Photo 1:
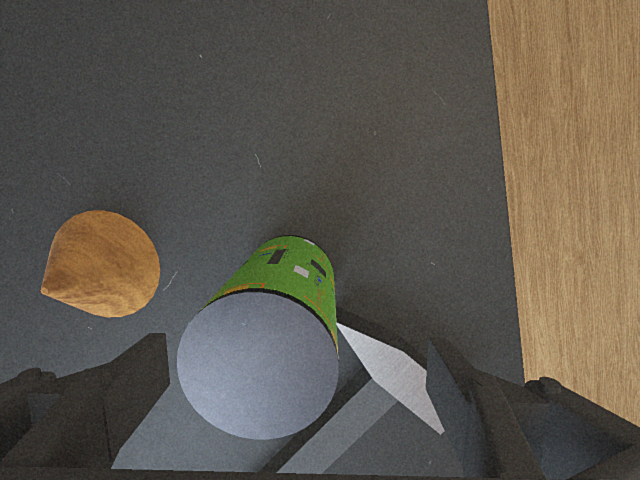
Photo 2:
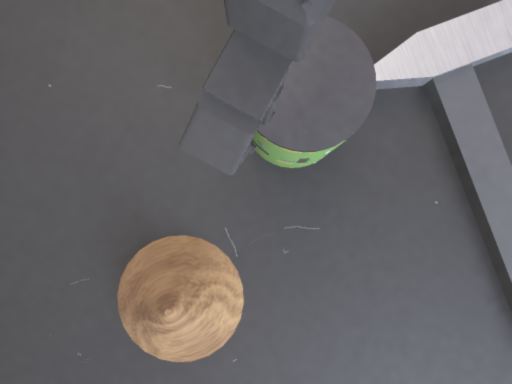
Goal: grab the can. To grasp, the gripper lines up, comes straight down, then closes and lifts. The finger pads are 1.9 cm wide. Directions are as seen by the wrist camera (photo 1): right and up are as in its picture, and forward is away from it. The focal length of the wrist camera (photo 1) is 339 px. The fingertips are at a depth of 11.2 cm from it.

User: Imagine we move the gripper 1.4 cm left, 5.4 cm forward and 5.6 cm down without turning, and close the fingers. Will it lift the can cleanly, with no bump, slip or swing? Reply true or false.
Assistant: false

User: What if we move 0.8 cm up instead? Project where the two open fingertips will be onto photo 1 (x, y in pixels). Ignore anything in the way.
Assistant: (168, 336) and (427, 340)

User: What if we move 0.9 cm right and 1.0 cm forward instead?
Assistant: (203, 350) and (442, 354)
